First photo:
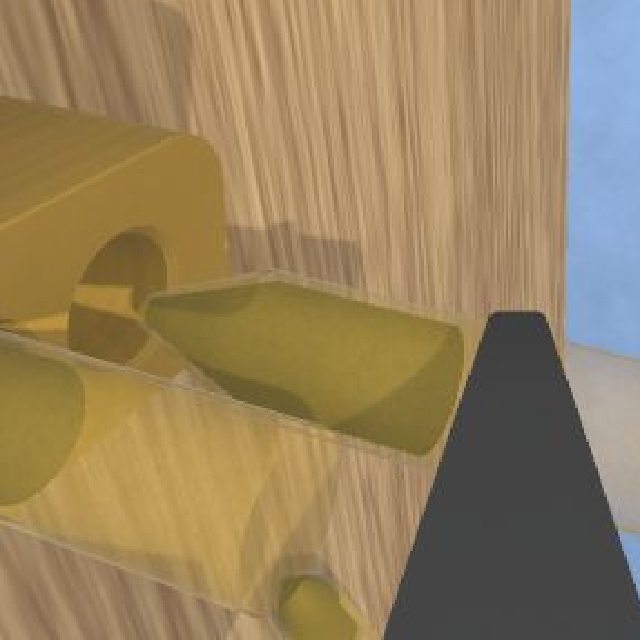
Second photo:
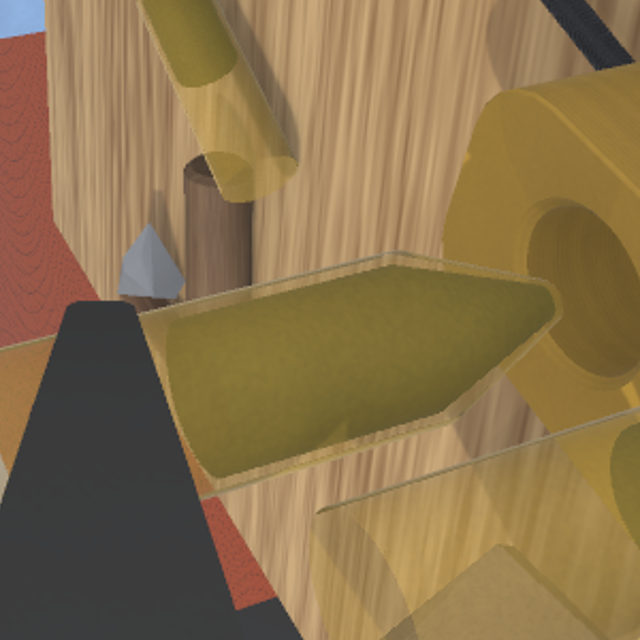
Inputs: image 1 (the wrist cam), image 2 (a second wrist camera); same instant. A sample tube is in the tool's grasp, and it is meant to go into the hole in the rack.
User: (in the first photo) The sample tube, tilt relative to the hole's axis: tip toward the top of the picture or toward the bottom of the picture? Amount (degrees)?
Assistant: 0°
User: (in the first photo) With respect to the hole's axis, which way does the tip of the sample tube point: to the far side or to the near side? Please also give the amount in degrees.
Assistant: 0°
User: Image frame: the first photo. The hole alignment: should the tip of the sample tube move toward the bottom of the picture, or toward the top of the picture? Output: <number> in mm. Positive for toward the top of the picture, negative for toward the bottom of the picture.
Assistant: 0.0
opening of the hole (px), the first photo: (127,304)
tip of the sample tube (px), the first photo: (149,310)
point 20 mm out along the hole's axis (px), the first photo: (255,339)
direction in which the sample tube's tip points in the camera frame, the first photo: [-0.94, -0.18, 0.30]
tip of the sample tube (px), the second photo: (549,300)
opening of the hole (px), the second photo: (575,293)
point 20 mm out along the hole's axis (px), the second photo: (420,337)
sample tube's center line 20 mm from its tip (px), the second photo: (391,344)
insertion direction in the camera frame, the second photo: [0.94, -0.19, 0.30]
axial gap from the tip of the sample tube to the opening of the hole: 3.5 mm
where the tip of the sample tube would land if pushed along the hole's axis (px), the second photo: (575,293)
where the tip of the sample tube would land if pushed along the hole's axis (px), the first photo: (127,304)
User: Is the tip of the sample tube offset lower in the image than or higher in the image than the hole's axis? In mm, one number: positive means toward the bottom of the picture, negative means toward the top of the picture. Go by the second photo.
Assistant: 0.0
